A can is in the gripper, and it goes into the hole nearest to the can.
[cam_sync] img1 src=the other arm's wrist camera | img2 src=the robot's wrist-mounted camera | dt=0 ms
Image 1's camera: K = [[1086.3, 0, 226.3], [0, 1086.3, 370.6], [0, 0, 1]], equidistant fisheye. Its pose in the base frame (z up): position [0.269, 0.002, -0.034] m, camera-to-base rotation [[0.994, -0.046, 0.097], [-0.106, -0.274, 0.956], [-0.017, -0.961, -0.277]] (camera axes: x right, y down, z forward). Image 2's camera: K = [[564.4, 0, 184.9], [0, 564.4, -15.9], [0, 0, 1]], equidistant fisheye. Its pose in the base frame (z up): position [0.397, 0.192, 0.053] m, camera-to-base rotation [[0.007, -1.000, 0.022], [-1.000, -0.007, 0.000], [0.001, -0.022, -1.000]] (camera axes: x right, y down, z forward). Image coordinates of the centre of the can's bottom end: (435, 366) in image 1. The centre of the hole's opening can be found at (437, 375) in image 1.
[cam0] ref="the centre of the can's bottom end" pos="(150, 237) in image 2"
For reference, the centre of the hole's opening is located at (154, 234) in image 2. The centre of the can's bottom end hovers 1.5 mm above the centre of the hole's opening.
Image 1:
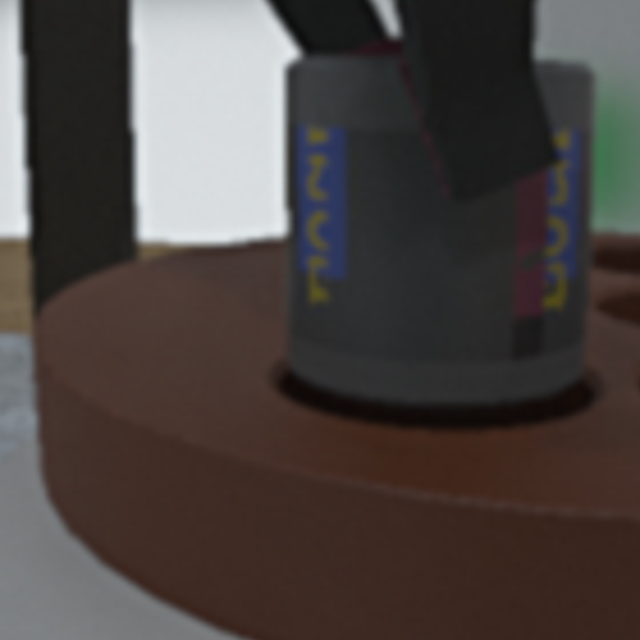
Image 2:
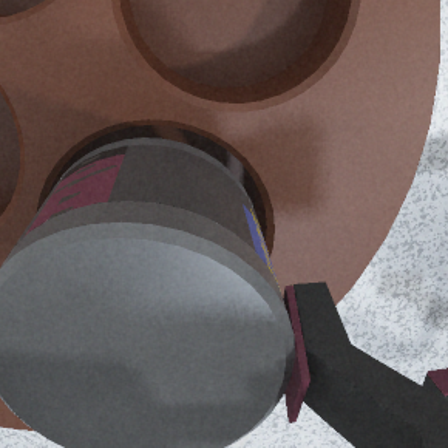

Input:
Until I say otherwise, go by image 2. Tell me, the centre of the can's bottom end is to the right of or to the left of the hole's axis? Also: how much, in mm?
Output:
1.0 mm left
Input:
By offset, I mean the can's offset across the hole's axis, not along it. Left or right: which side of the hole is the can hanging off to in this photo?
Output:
left
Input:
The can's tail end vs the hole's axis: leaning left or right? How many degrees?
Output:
0.1° right
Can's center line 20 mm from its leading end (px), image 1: (438, 267)
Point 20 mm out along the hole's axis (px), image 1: (440, 275)
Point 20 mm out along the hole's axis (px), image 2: (150, 266)
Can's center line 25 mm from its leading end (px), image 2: (144, 279)
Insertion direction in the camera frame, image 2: [0.00, 0.02, 1.00]
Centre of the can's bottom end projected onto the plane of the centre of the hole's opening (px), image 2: (150, 234)
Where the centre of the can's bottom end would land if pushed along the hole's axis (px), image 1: (435, 374)
